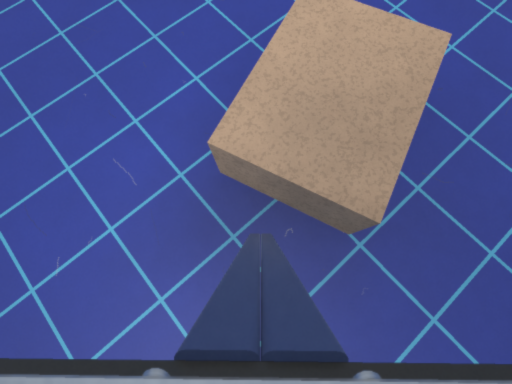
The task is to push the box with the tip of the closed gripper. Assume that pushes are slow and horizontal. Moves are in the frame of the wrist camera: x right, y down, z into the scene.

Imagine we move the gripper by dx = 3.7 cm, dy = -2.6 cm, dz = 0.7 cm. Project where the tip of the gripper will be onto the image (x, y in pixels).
(337, 181)

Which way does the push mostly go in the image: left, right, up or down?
right

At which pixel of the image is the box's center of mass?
(327, 108)

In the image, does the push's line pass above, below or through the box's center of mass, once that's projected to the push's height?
Below it

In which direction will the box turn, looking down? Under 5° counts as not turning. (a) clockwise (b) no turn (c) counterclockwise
c

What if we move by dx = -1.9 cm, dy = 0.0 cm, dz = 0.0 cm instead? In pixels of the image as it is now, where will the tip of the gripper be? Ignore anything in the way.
(219, 239)

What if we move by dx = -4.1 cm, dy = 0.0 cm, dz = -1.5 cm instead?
(153, 247)
